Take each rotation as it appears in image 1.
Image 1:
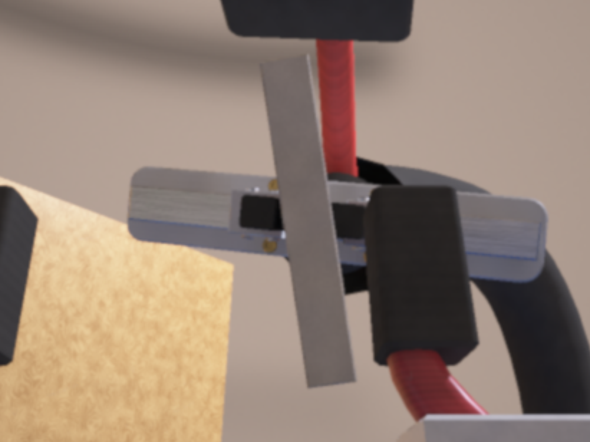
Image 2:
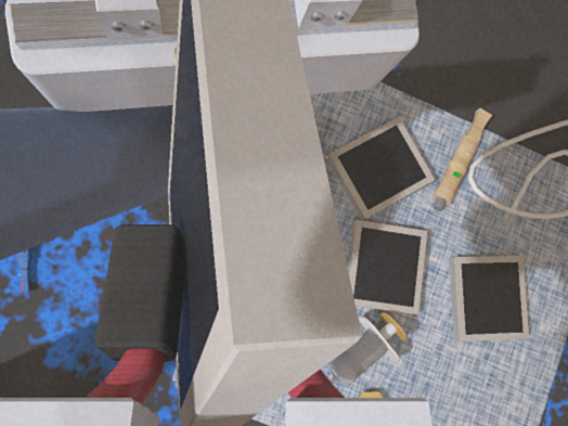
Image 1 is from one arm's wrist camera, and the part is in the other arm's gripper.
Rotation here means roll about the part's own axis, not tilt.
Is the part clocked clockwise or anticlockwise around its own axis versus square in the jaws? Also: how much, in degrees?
14 degrees anticlockwise
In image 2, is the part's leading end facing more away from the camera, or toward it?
away
